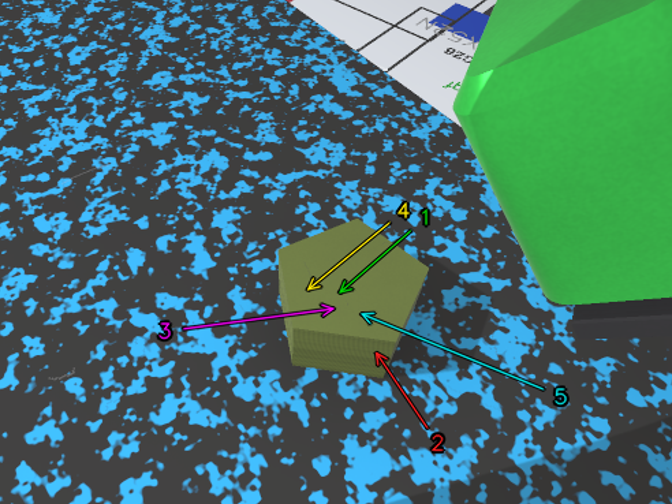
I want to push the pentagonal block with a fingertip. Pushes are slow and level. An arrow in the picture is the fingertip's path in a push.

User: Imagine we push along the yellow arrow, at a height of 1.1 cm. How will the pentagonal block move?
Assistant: It slides, and turns counterclockwise by about 50° (seen from above).
